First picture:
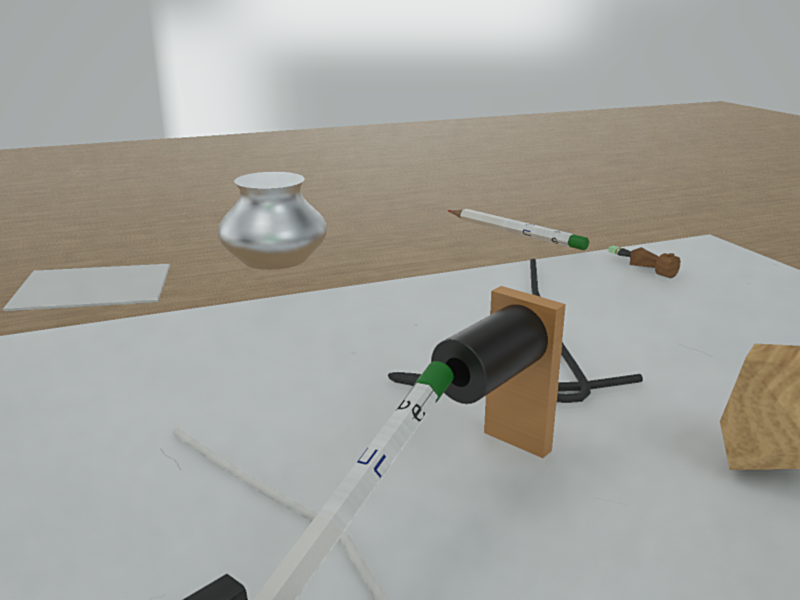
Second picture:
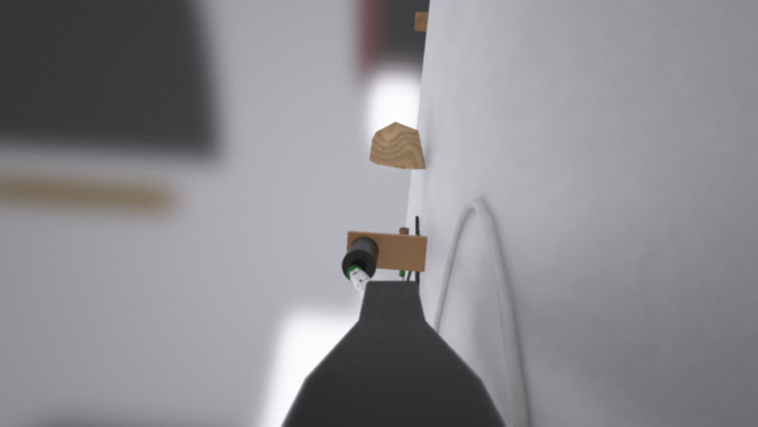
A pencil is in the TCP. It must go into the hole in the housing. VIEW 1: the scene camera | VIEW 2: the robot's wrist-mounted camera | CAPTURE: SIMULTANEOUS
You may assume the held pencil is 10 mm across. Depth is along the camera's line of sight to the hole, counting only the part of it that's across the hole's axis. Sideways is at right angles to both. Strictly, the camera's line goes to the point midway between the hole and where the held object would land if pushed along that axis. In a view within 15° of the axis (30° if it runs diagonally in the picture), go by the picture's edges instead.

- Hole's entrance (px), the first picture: (457, 372)
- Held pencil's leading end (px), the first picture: (441, 370)
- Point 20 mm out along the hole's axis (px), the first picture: (422, 393)
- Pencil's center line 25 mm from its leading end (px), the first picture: (408, 416)
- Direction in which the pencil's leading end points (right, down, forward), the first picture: [0.48, -0.54, 0.69]
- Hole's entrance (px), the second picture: (358, 266)
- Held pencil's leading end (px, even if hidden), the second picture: (354, 272)
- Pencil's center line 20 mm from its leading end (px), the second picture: (358, 277)
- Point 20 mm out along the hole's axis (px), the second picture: (355, 276)
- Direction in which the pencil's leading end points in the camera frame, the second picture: [-0.20, 0.02, 0.98]
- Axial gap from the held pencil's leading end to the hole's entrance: 0.0062 m
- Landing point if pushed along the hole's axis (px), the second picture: (355, 269)
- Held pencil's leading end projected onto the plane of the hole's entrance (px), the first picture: (452, 364)
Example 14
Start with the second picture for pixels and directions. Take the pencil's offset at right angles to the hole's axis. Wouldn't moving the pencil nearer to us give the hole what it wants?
Yes
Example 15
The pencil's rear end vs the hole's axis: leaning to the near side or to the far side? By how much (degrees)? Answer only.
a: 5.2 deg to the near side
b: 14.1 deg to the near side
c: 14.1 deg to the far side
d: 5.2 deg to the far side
b
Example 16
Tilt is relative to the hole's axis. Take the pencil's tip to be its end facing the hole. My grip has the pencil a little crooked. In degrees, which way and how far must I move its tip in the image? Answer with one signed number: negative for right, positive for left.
-10.1°
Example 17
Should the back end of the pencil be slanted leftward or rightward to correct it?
It should be slanted leftward.
